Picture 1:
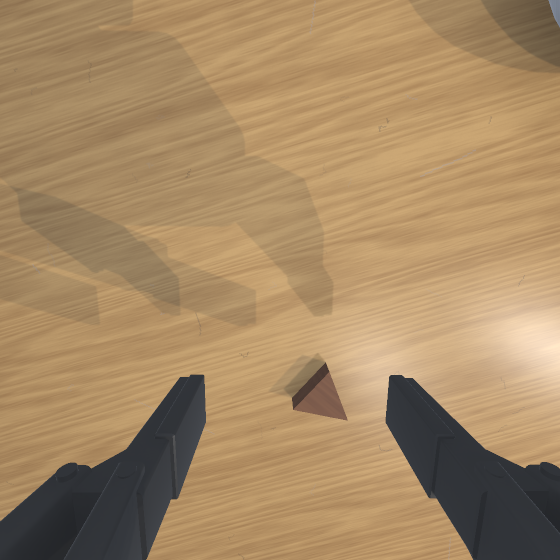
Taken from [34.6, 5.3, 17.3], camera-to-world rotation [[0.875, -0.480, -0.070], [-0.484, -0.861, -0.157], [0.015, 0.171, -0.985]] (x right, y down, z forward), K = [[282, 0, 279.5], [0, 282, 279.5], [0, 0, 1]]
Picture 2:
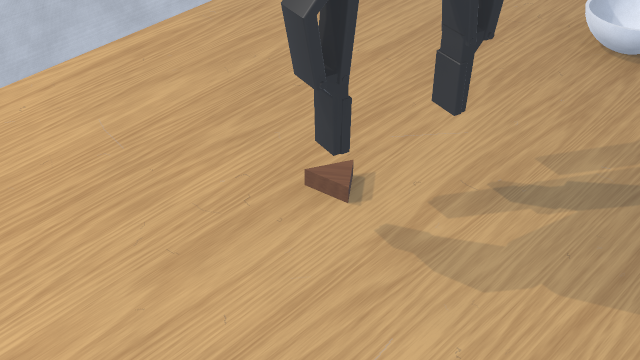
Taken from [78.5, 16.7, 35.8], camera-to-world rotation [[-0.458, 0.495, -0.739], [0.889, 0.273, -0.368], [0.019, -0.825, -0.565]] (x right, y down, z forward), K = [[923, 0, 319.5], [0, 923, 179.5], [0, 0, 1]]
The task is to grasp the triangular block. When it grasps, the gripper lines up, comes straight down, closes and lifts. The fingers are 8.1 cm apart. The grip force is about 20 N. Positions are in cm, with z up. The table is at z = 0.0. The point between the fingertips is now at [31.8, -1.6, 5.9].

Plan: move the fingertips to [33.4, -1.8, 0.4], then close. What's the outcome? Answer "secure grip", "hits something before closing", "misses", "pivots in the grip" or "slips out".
misses

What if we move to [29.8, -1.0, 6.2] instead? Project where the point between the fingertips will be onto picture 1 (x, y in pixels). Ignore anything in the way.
[250, 412]

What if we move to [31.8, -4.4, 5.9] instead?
[325, 447]

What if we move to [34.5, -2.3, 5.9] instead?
[357, 384]

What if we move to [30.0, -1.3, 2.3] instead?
[261, 372]

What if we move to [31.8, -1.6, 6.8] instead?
[298, 411]
